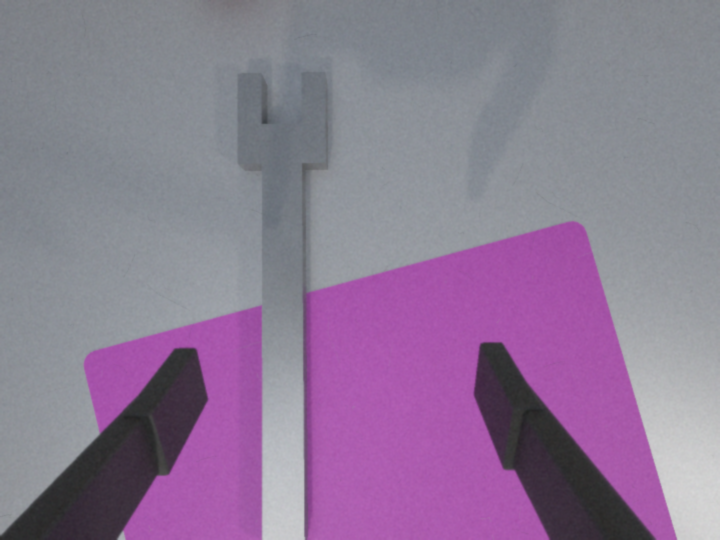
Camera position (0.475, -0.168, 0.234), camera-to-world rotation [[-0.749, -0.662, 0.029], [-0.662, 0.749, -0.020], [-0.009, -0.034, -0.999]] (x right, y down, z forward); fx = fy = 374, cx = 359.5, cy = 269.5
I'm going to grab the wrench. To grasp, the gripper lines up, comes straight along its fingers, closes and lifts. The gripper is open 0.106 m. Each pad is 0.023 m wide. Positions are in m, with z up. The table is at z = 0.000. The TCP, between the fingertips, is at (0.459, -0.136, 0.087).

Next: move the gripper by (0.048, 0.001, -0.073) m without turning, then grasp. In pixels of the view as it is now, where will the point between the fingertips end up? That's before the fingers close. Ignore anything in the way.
(284, 289)

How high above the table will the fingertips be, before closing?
0.014 m

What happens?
It's held firmly, and lifts cleanly.
